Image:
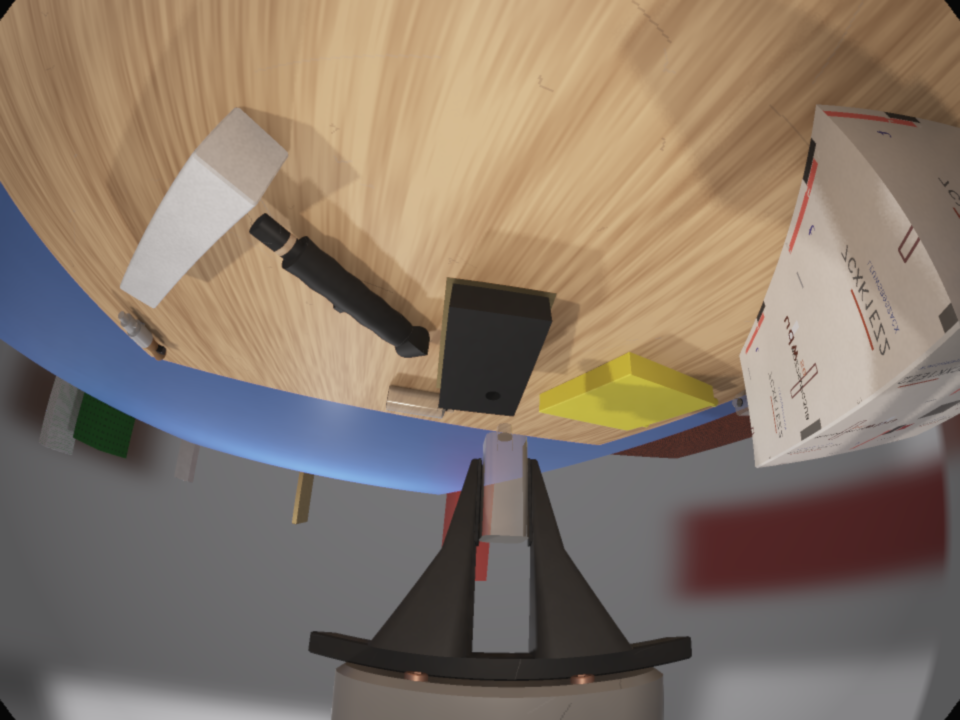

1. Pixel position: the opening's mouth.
(492, 395)
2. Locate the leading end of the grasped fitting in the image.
(504, 426)
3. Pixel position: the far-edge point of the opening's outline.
(492, 400)
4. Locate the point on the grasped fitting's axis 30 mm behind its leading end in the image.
(503, 523)
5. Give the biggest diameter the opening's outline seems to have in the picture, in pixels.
16 px
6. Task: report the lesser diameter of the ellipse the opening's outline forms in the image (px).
9 px
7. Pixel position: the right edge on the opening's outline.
(500, 395)
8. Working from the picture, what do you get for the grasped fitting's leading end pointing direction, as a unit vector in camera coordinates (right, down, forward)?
[0.04, -0.78, 0.63]
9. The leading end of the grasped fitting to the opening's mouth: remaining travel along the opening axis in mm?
12.1 mm
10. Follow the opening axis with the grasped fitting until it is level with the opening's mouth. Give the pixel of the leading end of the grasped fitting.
(505, 393)
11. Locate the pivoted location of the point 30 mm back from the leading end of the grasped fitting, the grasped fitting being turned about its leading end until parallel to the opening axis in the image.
(503, 522)
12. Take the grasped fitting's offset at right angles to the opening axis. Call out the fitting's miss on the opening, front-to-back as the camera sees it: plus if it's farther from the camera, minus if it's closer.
-1.2 mm
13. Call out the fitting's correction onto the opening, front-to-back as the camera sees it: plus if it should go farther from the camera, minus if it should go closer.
+1.2 mm
